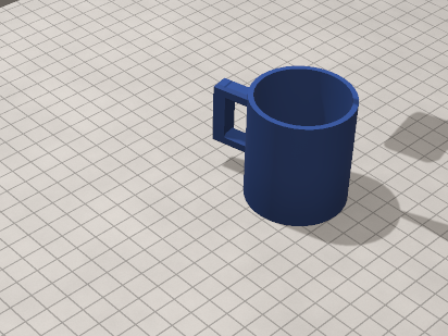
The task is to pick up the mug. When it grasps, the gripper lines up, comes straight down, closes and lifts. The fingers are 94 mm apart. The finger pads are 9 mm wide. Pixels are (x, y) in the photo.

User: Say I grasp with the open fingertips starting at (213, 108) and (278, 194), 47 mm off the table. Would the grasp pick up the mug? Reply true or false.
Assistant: false
